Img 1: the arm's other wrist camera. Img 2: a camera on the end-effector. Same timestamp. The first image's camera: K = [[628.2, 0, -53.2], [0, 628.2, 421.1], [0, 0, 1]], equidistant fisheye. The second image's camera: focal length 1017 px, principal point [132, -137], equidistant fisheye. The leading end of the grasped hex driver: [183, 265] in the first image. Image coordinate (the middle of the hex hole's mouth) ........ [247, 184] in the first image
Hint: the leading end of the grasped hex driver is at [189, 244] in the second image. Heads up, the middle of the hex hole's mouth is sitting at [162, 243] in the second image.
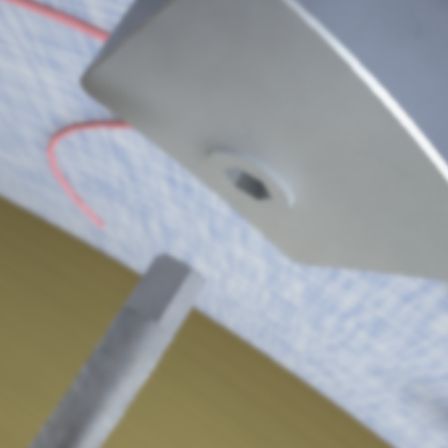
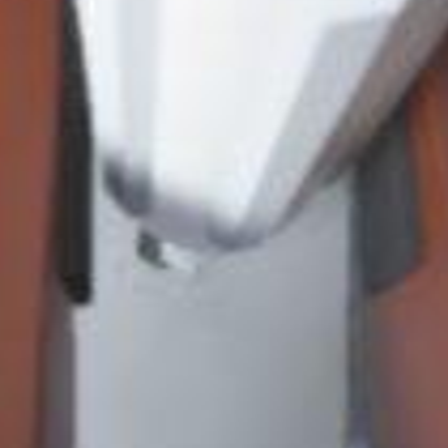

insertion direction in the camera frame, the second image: [0.01, 0.53, 0.85]
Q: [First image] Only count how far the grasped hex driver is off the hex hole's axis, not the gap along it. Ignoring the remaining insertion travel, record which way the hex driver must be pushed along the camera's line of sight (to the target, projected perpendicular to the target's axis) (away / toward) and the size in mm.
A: Away, 4.6 mm
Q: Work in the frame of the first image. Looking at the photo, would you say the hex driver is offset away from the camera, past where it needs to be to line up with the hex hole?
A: No
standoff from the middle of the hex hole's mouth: 18.7 mm
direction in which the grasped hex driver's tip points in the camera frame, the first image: [0.53, -0.82, -0.19]
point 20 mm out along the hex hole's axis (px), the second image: [165, 216]
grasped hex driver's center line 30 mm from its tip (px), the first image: [72, 434]
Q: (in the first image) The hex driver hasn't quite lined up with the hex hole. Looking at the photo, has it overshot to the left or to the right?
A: It has overshot to the left.
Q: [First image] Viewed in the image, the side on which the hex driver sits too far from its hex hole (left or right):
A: Left
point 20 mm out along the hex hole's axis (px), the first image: [186, 285]
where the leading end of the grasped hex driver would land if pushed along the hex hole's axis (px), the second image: [184, 266]
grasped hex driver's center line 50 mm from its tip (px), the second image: [214, 143]
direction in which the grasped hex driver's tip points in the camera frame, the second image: [0.01, 0.53, 0.85]
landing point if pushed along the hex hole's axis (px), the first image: [242, 167]
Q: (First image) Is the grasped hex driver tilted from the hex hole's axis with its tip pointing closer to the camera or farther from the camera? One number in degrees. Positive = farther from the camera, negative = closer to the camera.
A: 0
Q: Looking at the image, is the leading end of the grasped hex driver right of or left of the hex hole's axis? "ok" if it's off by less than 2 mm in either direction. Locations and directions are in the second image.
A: right
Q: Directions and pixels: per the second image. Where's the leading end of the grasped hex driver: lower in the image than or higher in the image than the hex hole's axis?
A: lower
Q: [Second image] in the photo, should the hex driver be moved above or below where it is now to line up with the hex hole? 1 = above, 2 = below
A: 1
